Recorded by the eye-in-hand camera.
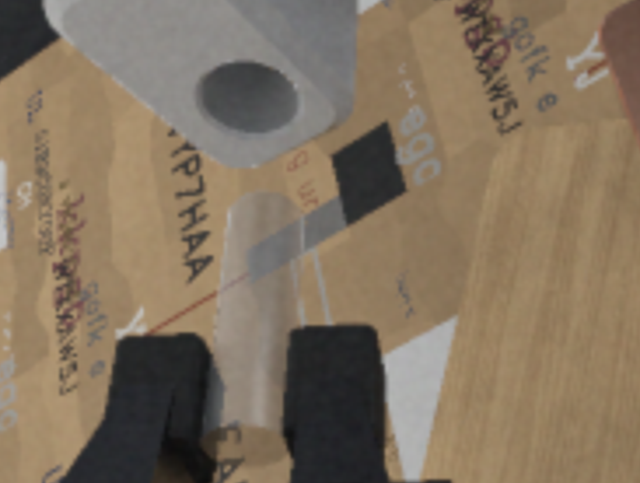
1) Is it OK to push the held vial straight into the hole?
No. Move the held vial 0.0037 m left and 0.0132 m towards the camera. Then slide it straight in.
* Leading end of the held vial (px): (267, 214)
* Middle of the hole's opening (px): (249, 102)
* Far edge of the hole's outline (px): (246, 136)
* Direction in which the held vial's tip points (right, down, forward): [-0.04, -0.83, 0.56]
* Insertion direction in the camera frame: [-0.04, -0.83, 0.56]
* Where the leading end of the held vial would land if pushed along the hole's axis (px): (270, 176)
